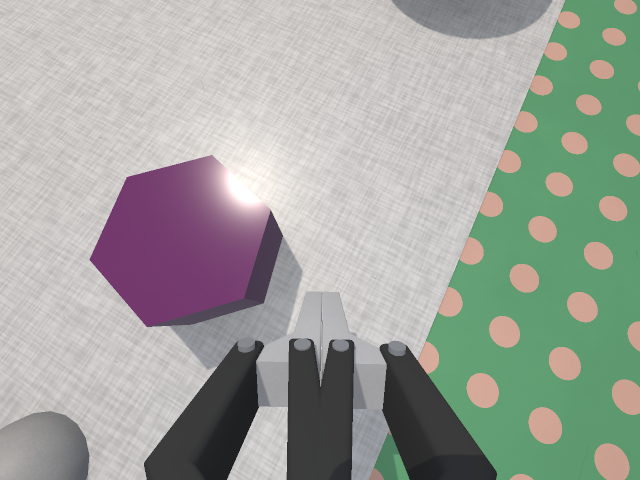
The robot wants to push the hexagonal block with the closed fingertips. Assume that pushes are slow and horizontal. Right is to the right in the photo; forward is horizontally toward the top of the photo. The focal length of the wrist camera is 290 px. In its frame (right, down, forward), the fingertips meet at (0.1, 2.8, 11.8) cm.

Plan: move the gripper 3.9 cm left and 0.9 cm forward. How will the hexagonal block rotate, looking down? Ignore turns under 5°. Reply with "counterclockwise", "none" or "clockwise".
clockwise

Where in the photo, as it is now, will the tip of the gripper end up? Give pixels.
(227, 285)

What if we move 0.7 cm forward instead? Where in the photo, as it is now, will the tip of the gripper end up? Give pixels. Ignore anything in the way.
(322, 291)

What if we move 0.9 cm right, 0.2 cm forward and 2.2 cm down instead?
(341, 305)
